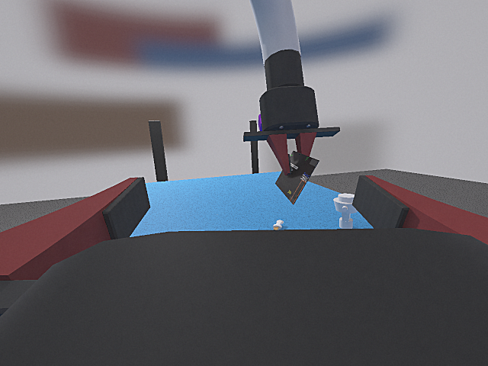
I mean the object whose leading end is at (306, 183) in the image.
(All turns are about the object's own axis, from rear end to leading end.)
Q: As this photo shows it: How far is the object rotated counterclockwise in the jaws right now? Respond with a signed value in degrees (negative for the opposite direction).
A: -29.8

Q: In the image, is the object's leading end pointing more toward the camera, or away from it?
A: Toward
